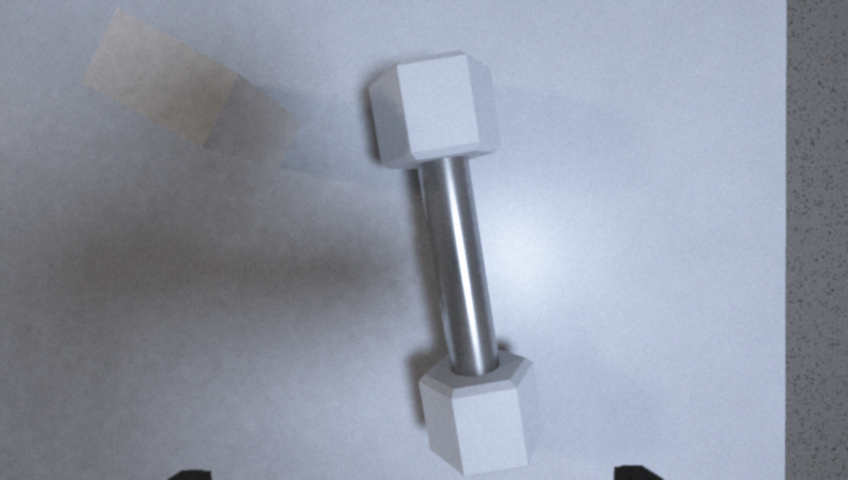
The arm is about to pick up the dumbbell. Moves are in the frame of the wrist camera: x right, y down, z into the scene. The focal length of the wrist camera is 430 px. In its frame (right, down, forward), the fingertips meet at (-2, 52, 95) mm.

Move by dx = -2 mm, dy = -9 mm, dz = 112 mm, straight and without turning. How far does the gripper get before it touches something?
All the way

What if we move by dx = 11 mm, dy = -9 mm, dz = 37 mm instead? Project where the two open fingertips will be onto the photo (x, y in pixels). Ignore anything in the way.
(308, 381) and (596, 379)

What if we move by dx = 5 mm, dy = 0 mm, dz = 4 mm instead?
(244, 468) and (625, 464)
